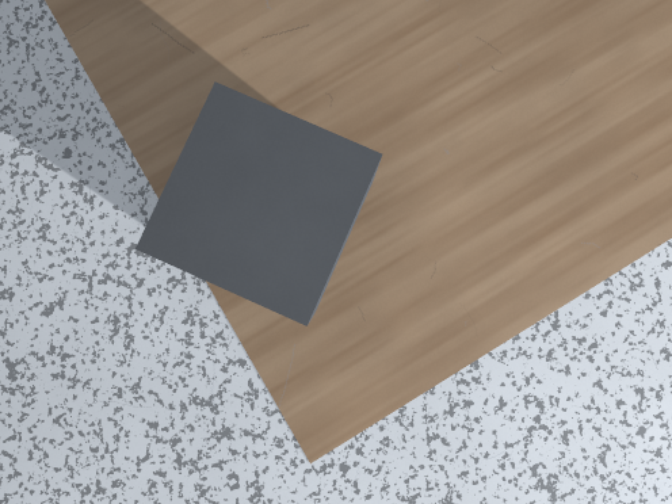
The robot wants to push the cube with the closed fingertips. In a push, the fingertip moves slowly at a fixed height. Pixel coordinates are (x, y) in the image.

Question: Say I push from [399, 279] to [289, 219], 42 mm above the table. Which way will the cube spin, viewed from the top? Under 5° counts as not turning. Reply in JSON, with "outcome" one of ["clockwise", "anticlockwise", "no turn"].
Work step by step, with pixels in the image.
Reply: In the image, it goes mostly left.
The center of mass is at [271, 210]. Projected to the push's height, it's at [267, 207].
The push's line passes through the center of mass.
Pushing left, through the center of mass, slides it with almost no turn.
Answer: {"outcome": "no turn"}
